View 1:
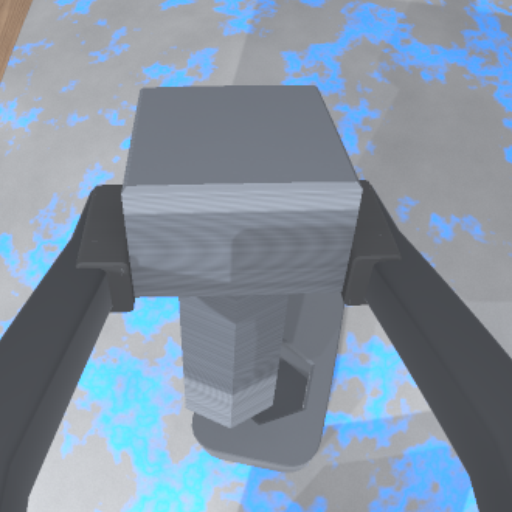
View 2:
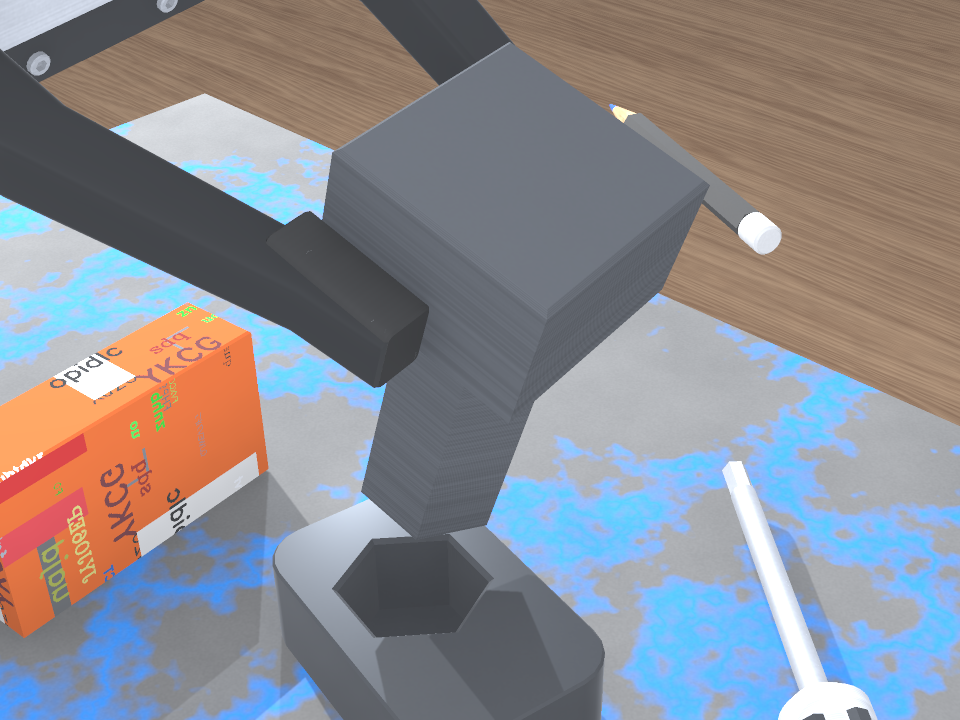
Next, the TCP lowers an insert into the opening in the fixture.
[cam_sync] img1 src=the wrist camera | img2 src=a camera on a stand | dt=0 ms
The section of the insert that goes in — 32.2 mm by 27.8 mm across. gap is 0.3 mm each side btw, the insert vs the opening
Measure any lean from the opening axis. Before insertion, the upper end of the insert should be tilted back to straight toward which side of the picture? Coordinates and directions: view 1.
Left
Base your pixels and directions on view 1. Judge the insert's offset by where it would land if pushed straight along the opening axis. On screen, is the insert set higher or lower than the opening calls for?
lower
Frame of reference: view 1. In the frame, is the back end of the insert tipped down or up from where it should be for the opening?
up
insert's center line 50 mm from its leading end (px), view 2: (475, 336)
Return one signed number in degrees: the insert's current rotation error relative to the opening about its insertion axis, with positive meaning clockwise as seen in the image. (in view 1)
-17
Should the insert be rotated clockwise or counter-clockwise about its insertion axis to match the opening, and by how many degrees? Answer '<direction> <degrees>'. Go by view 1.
clockwise 17
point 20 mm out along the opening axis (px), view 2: (409, 513)
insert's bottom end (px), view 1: (228, 386)
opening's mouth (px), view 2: (413, 583)
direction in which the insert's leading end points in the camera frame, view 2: [-0.19, 0.60, 0.77]
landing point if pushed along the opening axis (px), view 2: (434, 537)
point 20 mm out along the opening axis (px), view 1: (269, 363)
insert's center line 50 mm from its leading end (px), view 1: (231, 279)
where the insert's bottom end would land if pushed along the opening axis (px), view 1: (231, 398)
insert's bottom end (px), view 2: (431, 478)
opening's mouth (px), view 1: (269, 378)
